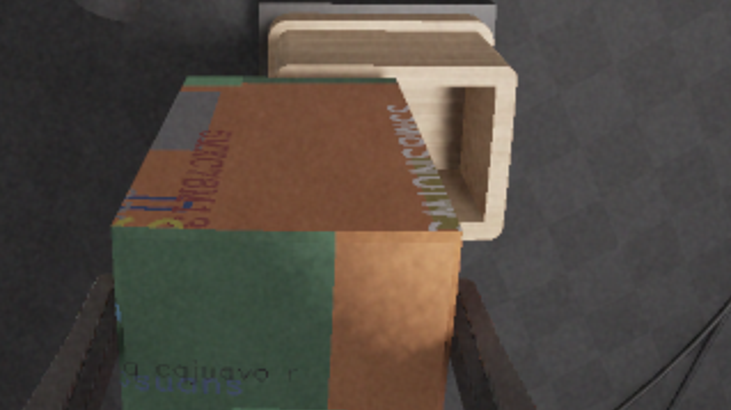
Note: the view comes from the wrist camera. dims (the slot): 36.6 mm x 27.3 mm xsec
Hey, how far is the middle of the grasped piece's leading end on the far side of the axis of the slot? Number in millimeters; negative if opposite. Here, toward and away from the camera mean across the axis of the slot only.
-7.0

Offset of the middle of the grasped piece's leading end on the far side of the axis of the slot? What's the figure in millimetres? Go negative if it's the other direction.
-7.0

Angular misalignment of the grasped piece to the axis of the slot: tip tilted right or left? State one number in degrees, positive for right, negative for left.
0

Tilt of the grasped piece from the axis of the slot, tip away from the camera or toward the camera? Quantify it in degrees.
2° away

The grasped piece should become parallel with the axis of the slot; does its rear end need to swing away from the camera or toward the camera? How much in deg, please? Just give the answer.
2° away

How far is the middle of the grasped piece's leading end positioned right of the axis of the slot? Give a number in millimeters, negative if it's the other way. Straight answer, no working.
-18.2

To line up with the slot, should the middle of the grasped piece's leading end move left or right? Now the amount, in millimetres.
18.2 mm right
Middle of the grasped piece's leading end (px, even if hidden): (290, 149)
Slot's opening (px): (394, 157)
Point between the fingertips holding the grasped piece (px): (285, 292)
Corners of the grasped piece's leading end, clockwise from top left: (193, 80), (390, 81), (384, 214), (195, 212)
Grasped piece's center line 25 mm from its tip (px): (289, 203)
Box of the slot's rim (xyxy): [293, 85, 496, 223]
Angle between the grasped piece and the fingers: 2°
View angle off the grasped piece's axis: 19°
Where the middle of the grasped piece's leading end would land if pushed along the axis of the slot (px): (290, 137)
